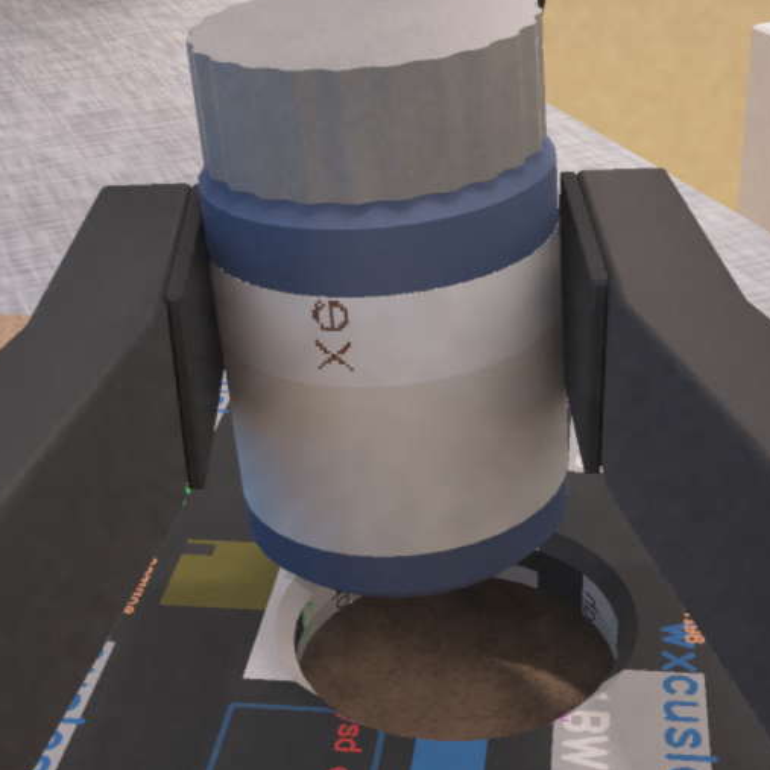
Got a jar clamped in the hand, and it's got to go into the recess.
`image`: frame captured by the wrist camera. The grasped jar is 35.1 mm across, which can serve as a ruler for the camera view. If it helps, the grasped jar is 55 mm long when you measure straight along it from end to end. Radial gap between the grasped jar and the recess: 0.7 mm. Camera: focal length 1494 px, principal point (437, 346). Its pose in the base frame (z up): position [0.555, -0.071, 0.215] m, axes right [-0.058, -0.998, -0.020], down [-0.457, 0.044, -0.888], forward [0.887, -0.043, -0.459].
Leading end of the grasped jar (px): (409, 513)
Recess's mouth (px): (455, 615)
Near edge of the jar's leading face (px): (409, 597)
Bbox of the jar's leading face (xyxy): [269, 442, 550, 597]
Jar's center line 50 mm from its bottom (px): (368, 69)
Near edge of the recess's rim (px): (461, 727)
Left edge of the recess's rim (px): (293, 619)
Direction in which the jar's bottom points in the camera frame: [0.07, 0.89, 0.44]
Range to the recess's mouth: 17.0 cm
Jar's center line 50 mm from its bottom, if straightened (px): (394, 70)
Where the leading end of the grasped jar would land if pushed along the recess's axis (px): (412, 600)
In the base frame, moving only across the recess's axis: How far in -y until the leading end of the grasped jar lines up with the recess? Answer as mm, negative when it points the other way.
5
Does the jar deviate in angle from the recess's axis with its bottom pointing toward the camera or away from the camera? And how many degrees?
Toward, 1°
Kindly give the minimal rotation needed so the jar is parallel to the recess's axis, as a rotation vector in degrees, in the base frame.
[3, -1, 0]
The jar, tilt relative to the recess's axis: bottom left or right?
Right
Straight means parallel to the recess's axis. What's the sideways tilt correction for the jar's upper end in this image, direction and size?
Right, 3°
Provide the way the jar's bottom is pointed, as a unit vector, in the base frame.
[-0.02, -0.05, -1.00]
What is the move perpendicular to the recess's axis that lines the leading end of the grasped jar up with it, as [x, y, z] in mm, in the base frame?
[-3.1, -4.7, 0.0]
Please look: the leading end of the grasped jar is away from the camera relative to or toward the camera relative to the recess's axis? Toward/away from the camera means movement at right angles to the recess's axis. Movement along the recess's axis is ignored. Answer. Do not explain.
Away
